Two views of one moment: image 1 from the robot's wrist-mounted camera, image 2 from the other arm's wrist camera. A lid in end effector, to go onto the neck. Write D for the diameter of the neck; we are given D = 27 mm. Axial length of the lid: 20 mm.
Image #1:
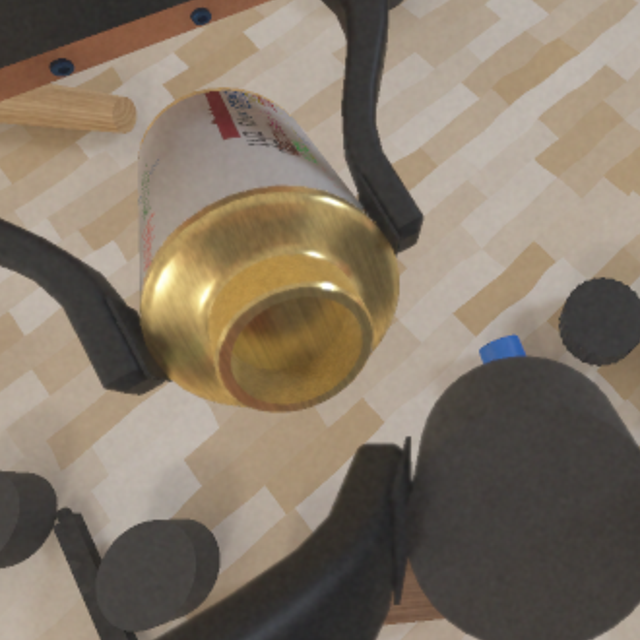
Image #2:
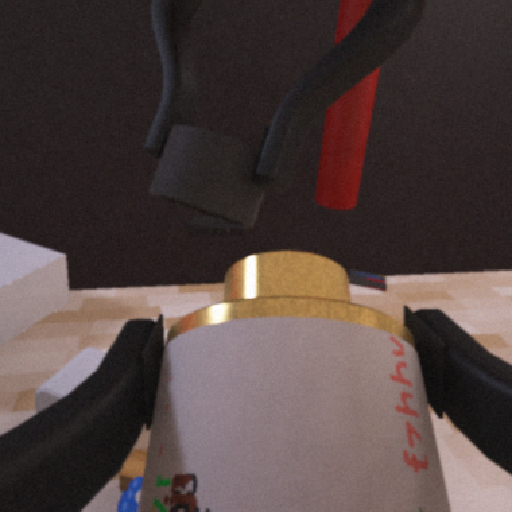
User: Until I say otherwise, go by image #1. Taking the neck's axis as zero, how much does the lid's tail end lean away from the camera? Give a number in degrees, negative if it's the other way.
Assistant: -31
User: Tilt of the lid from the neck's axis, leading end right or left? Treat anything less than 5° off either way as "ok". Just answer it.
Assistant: right
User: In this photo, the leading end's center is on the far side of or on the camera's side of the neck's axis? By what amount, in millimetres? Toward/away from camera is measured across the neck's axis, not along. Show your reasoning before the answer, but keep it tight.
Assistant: Image #1: leading end at (522, 455), neck at (299, 352)
Image #2: leading end at (201, 210), neck at (285, 280)
Let g be the gap along the axis, d the offset away from image #1's camera, and s the offset to the right in image #1
s ≈ 23.2 mm
In image #1 it looks 28.2 mm out along the axis: 0.62 g + 0.77 d - 0.14 s = 28.2
In image #2 it looks 20.4 mm out along the axis: 0.89 g - 0.45 d + 0.05 s = 20.4
Solving: g = 30.0 mm, d = 16.7 mm
Final answer: far side, 16.7 mm
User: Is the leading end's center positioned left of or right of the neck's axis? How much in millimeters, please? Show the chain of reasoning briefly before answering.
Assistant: Leading end at (522, 455), neck at (299, 352)
Gap along the axis ≈ 29.9 mm
Pushed straight on, it lands at (444, 347)
Its miss has a component of 128.3 px right
Scale that way ≈ 5.54 px/mm
Offset = 128.3 / 5.54 = 23.2 mm
Final answer: right, 23.2 mm
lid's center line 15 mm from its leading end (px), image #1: (532, 507)
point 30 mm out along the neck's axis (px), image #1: (349, 482)
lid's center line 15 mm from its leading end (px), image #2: (217, 164)
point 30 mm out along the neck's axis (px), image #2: (283, 178)
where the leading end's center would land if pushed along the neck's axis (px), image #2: (187, 306)
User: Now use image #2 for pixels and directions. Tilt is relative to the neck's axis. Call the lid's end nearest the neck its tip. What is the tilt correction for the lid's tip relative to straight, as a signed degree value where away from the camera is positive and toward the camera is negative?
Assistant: -32°
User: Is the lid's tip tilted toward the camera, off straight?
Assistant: No.
